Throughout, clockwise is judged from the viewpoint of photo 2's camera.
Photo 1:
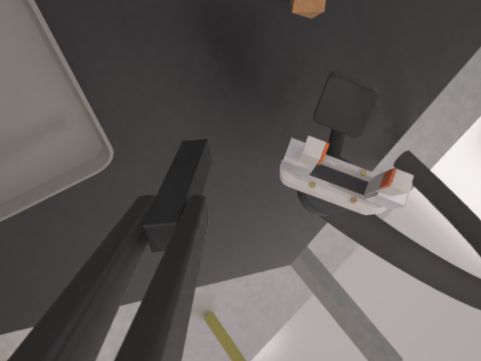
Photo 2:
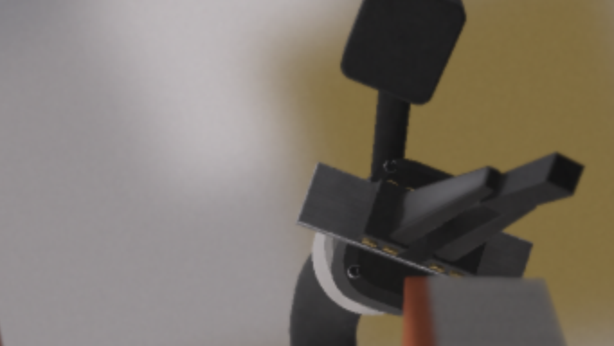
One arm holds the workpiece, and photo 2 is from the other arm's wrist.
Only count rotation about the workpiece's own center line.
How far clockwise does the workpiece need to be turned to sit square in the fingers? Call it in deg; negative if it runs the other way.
-4
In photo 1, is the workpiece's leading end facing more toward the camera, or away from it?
away
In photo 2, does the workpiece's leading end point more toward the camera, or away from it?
toward
